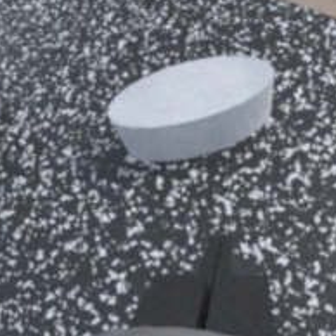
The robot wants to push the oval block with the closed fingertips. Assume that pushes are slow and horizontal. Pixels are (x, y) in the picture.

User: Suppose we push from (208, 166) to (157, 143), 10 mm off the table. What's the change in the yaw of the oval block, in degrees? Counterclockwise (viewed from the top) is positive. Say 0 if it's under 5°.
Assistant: -15
